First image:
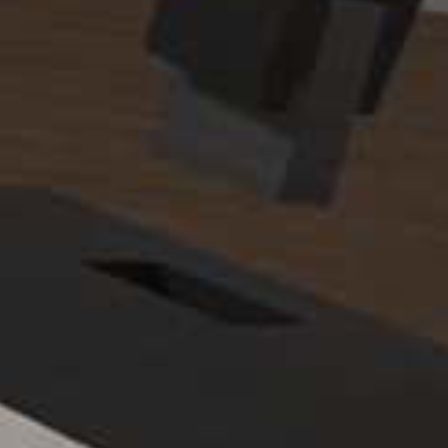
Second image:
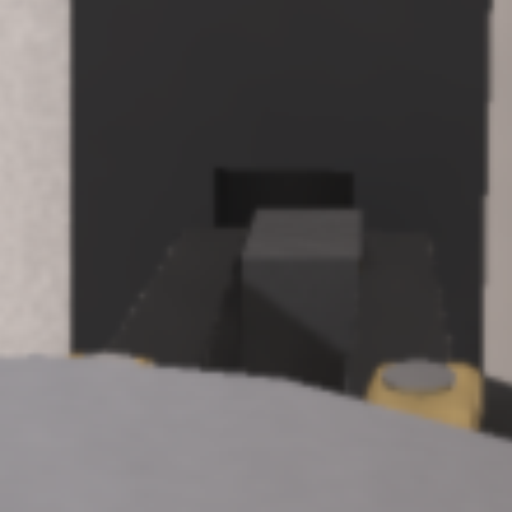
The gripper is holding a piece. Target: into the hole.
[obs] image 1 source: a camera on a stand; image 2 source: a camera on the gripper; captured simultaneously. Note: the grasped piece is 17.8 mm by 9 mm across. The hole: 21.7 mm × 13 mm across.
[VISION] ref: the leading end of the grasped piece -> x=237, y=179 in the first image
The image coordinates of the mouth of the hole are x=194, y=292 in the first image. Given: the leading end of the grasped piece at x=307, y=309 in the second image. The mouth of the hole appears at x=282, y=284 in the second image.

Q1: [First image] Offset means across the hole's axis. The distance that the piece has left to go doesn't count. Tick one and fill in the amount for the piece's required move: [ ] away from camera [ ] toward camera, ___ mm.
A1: Toward camera, 3 mm
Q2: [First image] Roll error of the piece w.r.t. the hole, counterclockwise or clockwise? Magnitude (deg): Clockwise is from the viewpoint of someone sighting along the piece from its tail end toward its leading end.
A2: 0°
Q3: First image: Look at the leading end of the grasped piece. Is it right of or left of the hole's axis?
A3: Right
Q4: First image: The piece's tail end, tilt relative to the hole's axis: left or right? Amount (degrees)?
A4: Right, 1°
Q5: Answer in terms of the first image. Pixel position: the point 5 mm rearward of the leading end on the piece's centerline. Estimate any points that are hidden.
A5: x=250, y=133
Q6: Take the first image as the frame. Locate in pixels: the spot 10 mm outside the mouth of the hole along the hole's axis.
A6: x=216, y=201
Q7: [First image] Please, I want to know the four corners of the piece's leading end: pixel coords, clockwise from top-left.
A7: x=148, y=154, x=201, y=159, x=329, y=205, x=277, y=201
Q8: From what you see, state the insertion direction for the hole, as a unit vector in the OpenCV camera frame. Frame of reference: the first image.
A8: [-0.19, 0.95, 0.25]
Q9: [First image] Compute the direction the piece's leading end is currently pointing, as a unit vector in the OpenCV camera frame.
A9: [-0.22, 0.95, 0.22]
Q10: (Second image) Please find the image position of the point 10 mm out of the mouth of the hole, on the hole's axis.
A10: x=273, y=307
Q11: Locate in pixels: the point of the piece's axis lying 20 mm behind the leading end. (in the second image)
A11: x=299, y=366
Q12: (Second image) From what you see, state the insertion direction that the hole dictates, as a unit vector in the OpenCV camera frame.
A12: [-0.01, -0.14, 0.99]
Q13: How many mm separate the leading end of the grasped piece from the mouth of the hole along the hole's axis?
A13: 12 mm
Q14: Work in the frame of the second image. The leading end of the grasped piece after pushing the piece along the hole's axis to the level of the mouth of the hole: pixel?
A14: x=317, y=281
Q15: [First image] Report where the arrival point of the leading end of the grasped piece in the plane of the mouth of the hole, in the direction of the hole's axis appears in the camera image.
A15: x=210, y=290
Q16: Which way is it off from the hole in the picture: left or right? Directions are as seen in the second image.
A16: Right
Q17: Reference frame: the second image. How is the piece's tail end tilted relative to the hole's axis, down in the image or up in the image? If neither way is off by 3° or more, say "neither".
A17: neither
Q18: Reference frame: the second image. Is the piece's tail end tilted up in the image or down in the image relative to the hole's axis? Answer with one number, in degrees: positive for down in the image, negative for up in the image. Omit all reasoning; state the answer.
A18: 0
